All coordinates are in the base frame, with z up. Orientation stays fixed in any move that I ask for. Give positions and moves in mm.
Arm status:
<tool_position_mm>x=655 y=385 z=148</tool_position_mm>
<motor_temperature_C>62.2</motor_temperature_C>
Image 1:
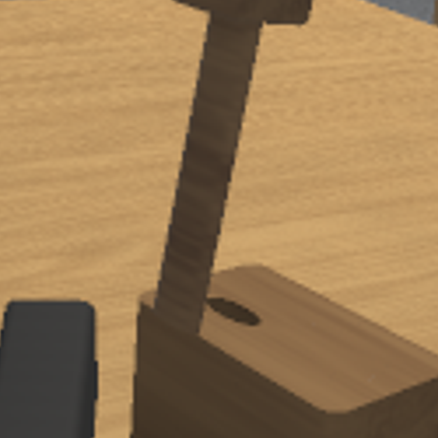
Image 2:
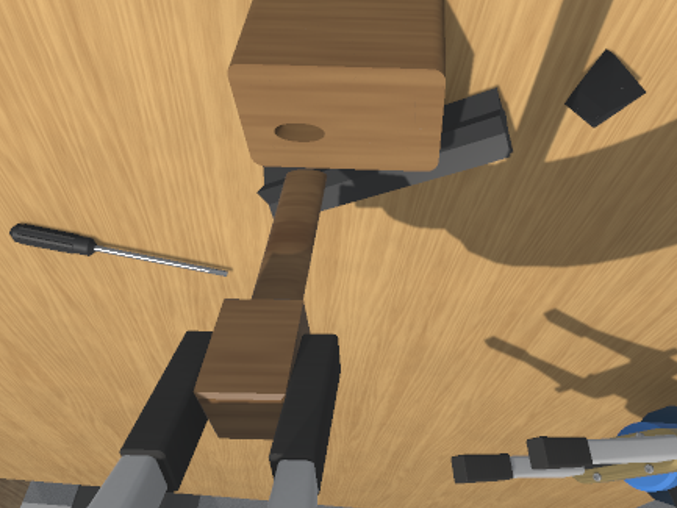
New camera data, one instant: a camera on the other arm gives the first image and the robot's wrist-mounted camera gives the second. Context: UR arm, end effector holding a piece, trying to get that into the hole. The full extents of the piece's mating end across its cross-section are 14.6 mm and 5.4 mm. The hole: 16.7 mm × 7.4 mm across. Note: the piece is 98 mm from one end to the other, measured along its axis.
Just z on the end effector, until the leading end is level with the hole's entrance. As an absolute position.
x=655 y=385 z=146
